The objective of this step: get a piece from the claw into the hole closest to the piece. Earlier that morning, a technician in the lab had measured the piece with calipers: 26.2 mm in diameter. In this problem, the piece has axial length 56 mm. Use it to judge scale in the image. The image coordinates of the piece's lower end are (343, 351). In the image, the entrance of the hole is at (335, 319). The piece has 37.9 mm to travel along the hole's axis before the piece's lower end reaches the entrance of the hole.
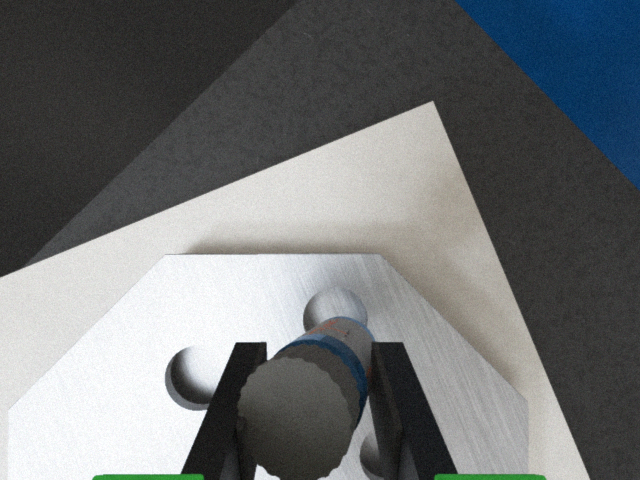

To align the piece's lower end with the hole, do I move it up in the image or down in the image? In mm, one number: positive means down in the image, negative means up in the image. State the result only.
-3
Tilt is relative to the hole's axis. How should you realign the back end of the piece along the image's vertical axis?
Tilt it down
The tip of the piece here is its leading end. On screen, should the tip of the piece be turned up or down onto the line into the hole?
up
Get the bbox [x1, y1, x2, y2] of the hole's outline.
[302, 287, 367, 352]
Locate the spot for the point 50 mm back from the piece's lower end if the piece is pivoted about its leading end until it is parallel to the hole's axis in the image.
(366, 427)
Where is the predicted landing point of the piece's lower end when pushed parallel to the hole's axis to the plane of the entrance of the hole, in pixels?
(335, 325)
